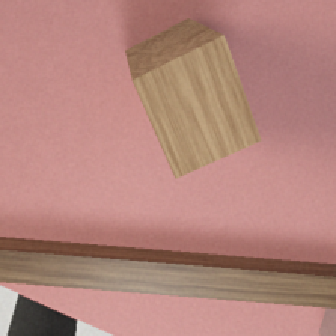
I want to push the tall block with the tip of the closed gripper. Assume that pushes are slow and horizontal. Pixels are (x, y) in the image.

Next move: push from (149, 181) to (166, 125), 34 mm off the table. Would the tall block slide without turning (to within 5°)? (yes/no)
yes
